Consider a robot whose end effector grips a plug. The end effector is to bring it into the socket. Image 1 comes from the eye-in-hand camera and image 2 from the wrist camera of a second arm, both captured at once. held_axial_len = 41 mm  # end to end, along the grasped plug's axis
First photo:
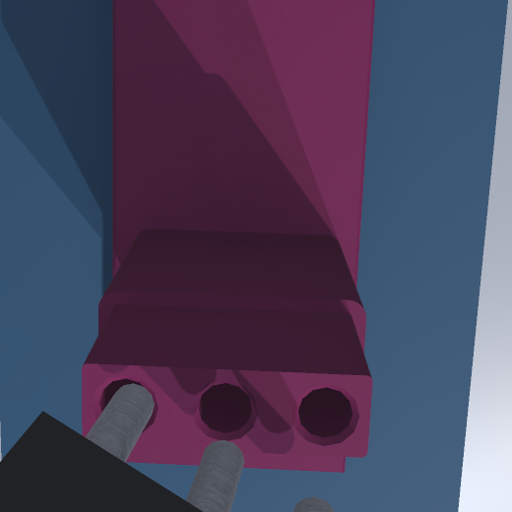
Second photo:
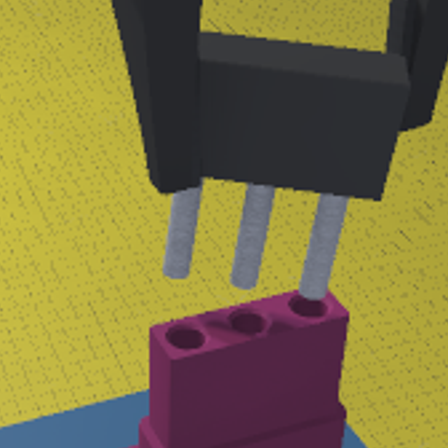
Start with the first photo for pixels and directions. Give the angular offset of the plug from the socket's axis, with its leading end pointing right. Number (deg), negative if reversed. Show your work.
Leading end at (223, 459)
10 mm back along its center line: (208, 505)
If it were straight, that would be at (220, 506)
The difference has a component of 11.5 px left
At about 9.76 px/mm, that's 11.5 / 9.76 = 1.2 mm
Its tail end leans asin(1.2 / 10) = 7° that way, so its leading end points right
=> 7
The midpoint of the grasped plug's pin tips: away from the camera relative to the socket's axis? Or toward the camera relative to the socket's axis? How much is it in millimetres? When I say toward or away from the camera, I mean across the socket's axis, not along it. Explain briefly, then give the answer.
The first photo: leading end at (223, 459), socket at (224, 410)
The second photo: leading end at (243, 282), socket at (249, 320)
Let g be the gap along the axis, d the offset away from the first photo's camera, and s the offset to the right in the first photo
s ≈ 0.3 mm
In the first photo it looks 5.4 mm out along the axis: 0.42 g + 0.91 d = 5.4
In the second photo it looks 6.6 mm out along the axis: 0.81 g + 0.53 d - 0.26 s = 6.6
Solving: g = 6.2 mm, d = 3.1 mm
=> 3.1 mm away
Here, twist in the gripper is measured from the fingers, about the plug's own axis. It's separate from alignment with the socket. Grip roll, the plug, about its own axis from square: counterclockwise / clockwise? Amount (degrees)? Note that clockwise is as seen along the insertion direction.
29 deg clockwise
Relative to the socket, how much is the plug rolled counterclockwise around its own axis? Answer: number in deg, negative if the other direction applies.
-29
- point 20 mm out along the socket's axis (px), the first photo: (217, 498)
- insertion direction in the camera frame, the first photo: [0.05, -0.23, 0.97]
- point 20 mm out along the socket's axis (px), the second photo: (256, 223)
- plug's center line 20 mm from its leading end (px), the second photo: (262, 179)
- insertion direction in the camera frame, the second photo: [0.06, 0.77, 0.64]
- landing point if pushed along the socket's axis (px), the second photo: (241, 311)
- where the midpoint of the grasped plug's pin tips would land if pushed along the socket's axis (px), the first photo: (225, 434)
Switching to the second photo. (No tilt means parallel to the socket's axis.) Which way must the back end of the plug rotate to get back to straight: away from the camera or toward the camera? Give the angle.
Toward the camera, 3°
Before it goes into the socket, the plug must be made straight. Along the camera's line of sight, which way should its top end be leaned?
Toward the camera
